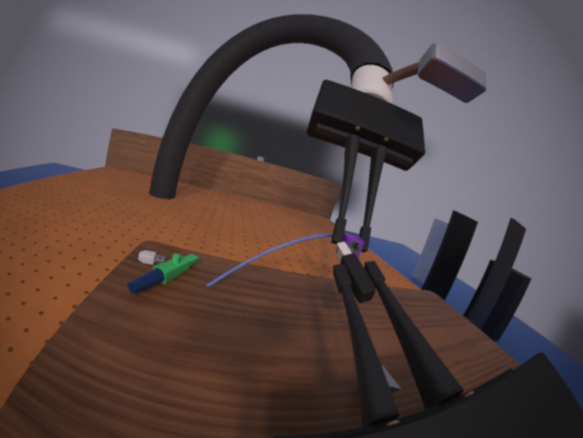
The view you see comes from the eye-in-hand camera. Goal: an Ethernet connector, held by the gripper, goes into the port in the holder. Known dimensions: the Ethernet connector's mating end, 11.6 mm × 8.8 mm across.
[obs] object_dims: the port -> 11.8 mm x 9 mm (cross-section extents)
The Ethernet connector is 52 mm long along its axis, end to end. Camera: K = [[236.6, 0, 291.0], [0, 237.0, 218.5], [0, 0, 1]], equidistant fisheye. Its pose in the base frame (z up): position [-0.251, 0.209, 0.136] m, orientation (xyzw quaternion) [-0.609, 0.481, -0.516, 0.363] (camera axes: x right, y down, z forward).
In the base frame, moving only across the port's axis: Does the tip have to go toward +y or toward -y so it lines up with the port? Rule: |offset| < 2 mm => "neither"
-y
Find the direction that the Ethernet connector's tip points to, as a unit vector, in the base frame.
[0.88, 0.35, 0.32]
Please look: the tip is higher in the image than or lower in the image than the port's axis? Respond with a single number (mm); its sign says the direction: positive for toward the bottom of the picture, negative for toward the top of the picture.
-2.3
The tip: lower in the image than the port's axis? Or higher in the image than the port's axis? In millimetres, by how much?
Higher, 2.3 mm
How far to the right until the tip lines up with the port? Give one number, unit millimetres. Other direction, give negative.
12.5
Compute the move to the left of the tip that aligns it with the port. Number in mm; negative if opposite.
-12.5
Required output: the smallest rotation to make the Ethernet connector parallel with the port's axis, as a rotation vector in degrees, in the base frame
[0, 18, -21]
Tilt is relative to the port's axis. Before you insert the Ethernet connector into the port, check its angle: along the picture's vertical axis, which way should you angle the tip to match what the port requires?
Down
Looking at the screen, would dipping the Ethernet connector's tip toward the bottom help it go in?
Yes
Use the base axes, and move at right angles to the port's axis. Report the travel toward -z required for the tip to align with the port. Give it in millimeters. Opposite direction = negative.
-1.3
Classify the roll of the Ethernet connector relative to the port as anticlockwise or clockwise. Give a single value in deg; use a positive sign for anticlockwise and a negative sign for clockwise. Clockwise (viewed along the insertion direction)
17
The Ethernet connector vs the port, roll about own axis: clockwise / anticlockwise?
Anticlockwise
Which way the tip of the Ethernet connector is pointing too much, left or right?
It points too much to the left.
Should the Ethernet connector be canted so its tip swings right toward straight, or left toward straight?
Right
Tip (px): x=339, y=247
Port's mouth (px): x=353, y=248
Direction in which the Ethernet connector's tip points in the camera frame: [-0.24, -0.58, 0.78]
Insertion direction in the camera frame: [0.01, -0.23, 0.97]
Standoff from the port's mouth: 3.0 mm
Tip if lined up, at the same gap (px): x=354, y=249
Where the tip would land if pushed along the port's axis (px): x=339, y=246
